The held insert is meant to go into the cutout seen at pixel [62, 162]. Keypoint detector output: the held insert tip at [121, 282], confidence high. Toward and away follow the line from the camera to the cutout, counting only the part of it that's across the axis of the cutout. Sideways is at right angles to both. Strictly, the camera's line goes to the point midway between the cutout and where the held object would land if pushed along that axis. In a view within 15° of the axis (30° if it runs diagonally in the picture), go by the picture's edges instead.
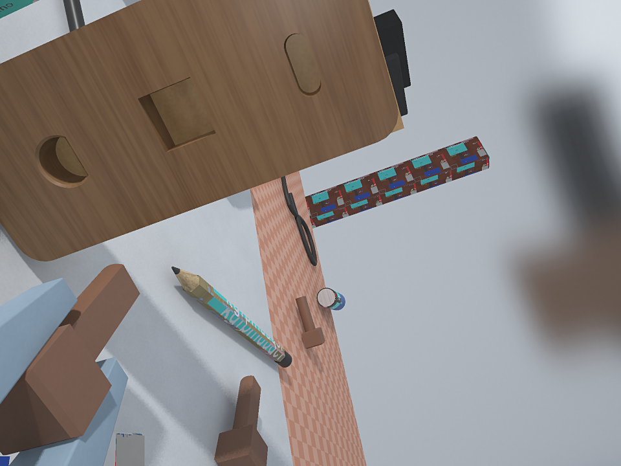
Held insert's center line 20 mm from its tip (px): [80, 334]
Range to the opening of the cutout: 10.9 cm
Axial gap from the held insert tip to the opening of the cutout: 2 mm
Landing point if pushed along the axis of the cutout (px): [124, 277]

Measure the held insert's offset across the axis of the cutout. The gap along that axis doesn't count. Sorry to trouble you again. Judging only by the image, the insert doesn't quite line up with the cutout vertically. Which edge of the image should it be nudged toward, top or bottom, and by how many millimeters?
Top, 28 mm

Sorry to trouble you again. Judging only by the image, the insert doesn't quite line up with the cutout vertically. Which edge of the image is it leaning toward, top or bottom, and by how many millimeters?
Bottom, 28 mm

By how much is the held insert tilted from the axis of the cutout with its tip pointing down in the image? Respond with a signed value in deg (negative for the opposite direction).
0

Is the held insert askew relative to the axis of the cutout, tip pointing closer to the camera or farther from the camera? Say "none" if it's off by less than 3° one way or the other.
none

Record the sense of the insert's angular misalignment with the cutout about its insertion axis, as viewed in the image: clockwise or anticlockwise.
clockwise

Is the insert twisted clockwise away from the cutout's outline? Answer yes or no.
Yes
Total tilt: 0°
